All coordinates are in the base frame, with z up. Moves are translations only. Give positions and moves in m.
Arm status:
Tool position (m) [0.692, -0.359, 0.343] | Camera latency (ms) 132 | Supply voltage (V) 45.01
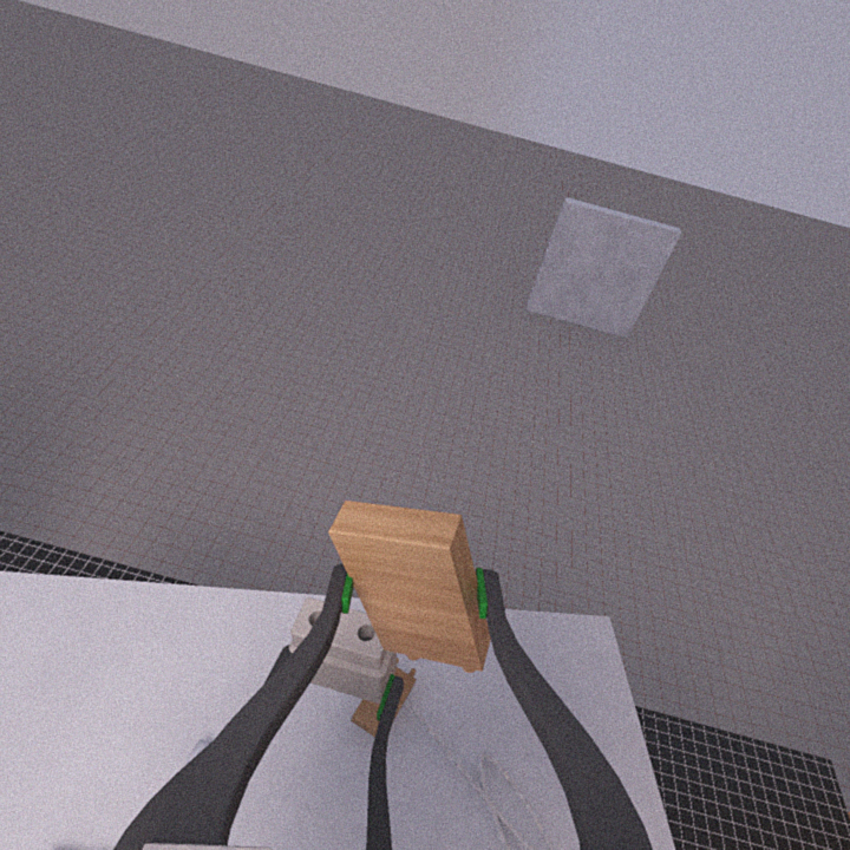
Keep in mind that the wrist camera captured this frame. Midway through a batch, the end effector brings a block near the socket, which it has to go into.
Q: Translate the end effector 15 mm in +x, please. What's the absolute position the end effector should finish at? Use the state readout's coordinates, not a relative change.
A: [0.707, -0.359, 0.343]
